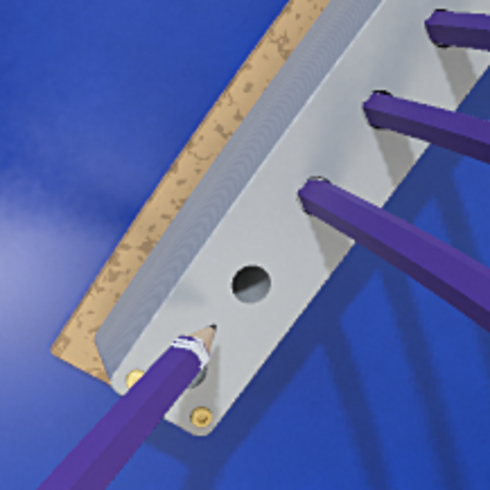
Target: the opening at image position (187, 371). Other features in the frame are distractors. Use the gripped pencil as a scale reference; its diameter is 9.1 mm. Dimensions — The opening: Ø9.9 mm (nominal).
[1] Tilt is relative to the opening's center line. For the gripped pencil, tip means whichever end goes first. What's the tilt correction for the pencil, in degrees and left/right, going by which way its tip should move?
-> 32° left

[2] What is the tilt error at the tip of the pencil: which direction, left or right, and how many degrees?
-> Right, 32°

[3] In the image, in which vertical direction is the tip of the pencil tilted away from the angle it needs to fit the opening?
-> Up

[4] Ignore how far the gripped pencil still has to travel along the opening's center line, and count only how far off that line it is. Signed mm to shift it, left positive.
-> 2.6 mm

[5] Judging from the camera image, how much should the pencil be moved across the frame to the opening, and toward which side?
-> 2.6 mm toward the left

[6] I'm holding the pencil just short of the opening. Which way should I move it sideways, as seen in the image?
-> Left.

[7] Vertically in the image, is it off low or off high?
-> High
